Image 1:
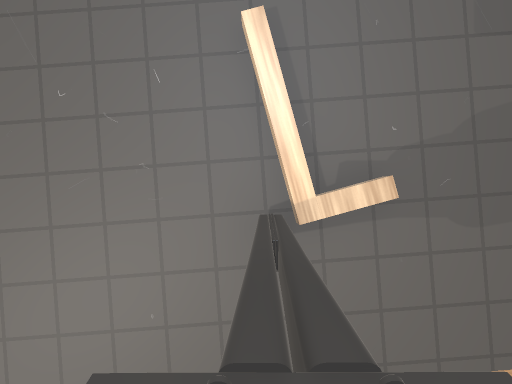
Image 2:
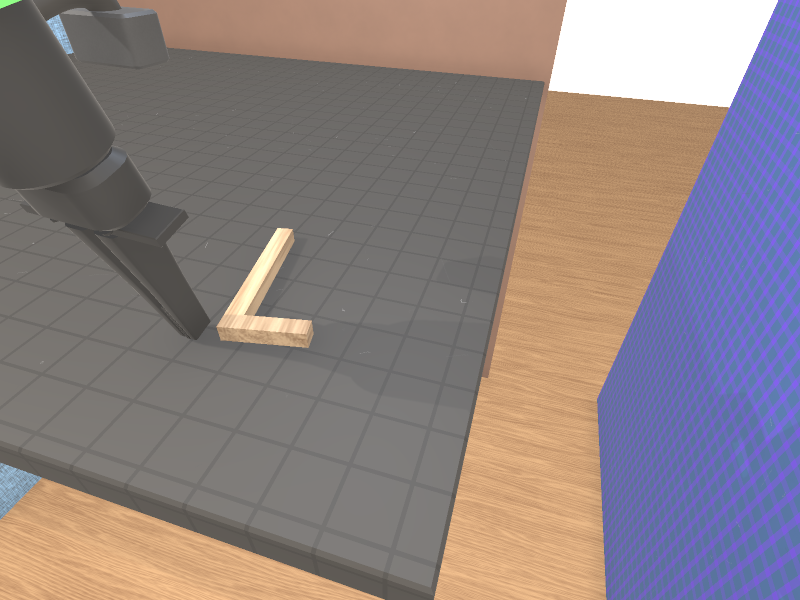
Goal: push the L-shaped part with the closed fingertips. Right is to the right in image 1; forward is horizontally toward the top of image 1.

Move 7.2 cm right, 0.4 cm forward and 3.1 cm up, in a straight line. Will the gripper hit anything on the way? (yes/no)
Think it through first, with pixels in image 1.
Path of the gripper's tip: [270, 226] to [414, 226]
Height above the table: 0.6 cm to 3.7 cm
After 1.0 cm, a finger hits the L-shaped part at [297, 217].
Answer: yes

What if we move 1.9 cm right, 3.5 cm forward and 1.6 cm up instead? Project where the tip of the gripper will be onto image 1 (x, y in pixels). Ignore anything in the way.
[304, 169]
